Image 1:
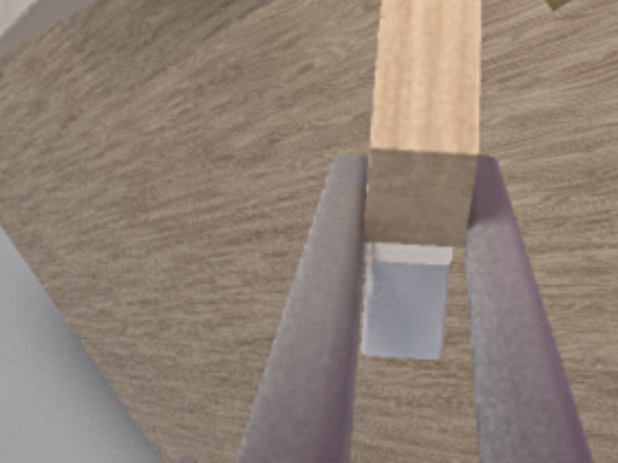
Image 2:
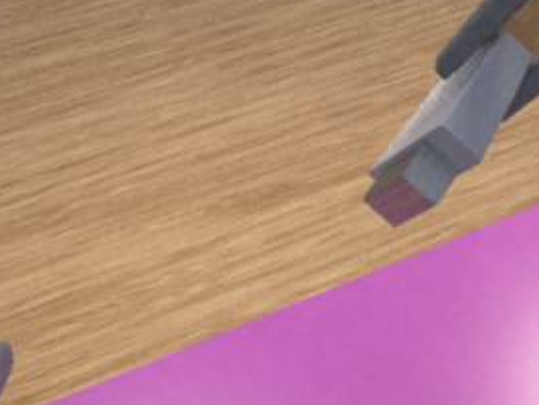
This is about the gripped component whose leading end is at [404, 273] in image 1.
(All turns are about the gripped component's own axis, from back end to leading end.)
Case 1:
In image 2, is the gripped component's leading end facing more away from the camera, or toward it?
toward

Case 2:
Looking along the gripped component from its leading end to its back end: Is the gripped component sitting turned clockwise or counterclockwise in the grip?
counterclockwise
